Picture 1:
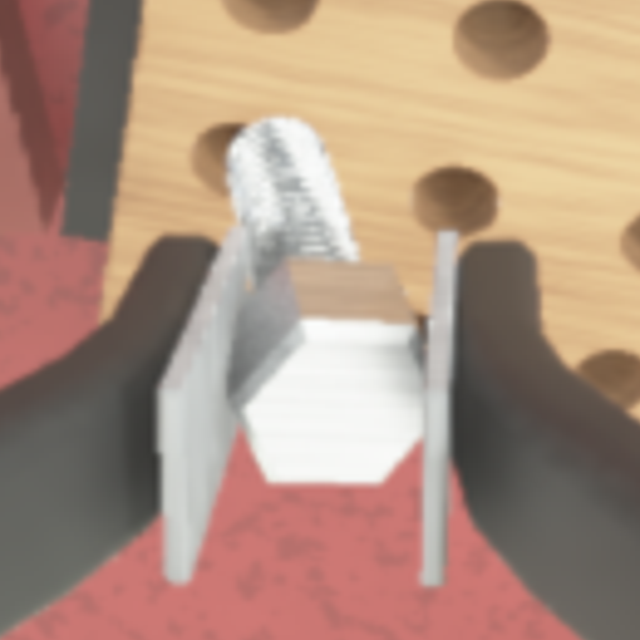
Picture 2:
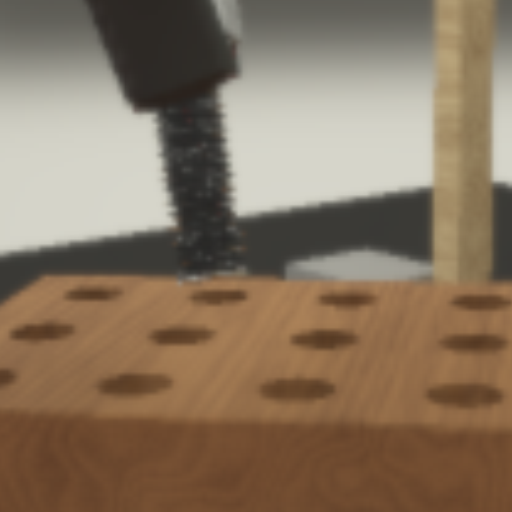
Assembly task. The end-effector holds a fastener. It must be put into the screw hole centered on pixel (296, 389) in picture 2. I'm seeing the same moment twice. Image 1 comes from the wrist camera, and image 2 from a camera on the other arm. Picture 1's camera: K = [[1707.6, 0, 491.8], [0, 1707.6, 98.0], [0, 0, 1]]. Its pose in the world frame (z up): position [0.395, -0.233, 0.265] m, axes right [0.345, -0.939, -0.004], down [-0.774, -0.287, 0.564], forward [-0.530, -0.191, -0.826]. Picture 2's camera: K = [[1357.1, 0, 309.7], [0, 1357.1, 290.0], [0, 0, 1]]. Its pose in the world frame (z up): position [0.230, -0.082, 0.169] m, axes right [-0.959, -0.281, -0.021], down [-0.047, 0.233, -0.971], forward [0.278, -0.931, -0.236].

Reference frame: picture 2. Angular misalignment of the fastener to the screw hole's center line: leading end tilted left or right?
Right
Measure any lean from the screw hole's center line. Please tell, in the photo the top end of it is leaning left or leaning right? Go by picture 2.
left
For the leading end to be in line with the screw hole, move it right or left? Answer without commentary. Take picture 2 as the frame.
Right
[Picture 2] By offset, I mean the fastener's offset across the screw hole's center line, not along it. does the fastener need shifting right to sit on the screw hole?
yes
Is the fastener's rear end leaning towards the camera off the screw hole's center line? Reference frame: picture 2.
No
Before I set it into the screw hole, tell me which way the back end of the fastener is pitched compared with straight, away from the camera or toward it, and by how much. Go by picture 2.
Away from the camera by 13.9°
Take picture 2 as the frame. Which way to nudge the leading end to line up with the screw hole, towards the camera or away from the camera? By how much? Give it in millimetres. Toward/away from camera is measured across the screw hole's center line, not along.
6.3 mm towards
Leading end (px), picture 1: (276, 158)
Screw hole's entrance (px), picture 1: (236, 161)
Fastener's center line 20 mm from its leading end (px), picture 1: (304, 267)
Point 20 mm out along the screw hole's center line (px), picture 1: (211, 280)
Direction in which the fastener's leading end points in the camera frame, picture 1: [-0.24, -0.45, 0.86]
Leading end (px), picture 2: (213, 279)
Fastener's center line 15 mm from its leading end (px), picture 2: (196, 168)
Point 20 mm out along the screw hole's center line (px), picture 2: (292, 240)
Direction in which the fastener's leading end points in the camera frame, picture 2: [0.15, 0.99, 0.00]
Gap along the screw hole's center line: 13.8 mm
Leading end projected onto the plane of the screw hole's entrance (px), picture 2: (217, 377)
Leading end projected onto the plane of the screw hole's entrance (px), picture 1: (290, 82)
